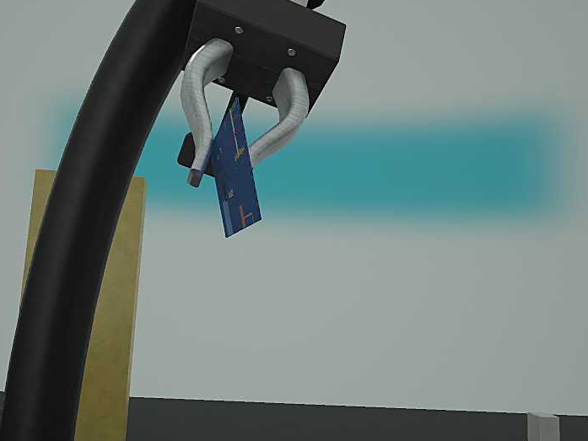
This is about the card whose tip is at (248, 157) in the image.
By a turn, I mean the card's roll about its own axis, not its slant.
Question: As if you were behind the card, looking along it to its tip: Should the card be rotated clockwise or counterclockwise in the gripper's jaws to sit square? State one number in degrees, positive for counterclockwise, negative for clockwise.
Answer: 30

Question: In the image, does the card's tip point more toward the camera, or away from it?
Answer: toward
